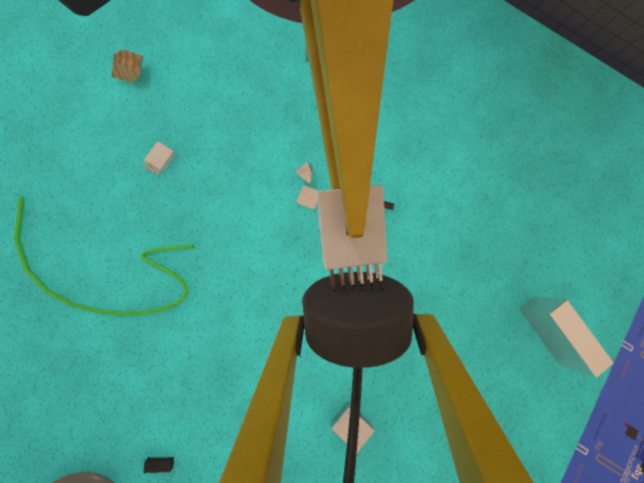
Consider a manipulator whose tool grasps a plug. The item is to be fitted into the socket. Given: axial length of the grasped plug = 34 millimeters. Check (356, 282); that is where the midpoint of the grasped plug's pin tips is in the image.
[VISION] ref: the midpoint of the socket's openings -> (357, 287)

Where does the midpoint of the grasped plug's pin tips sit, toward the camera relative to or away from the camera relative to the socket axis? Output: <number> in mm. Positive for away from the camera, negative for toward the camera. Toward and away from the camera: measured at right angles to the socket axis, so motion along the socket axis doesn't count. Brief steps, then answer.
Leading end at (356, 282), socket at (357, 287)
Gap along the axis ≈ 4.3 mm
Pushed straight in, it lands at (356, 292)
Its miss has a component of 4.9 px toward the camera
Scale that way ≈ 1.25 px/mm
Offset = 4.9 / 1.25 = 3.9 mm
Answer: -3.9
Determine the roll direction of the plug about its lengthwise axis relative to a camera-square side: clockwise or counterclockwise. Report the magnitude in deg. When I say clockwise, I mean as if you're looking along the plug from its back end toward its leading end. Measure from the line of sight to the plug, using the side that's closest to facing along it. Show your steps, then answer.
Across its leading end, its midline runs from (331, 285) to (380, 278)
Square to the camera, that would run from (331, 283) to (381, 280)
So it's rolled about 12° counterclockwise
Answer: Counterclockwise, 12 degrees
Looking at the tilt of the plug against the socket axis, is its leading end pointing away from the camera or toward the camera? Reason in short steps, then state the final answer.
If it were straight, the plug would be seen about 64° from end-on
It's seen about 71° from end-on
Its back end leans 71 - 64 = 7° away from the camera, so its leading end points toward the camera
Answer: Toward
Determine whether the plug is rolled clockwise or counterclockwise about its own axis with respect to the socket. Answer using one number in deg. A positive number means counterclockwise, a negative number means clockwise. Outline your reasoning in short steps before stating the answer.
Across its leading end, its midline runs from (331, 285) to (380, 278)
Matched to the socket, that would run from (331, 283) to (381, 280)
So it's rolled about 11° counterclockwise
Answer: 11
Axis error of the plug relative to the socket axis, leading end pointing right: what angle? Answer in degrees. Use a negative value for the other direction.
3
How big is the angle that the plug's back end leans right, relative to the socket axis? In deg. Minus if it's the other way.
-3
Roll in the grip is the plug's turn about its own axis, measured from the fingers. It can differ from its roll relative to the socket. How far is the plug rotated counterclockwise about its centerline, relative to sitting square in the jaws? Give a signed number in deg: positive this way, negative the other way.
0
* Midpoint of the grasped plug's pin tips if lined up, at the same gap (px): (357, 277)
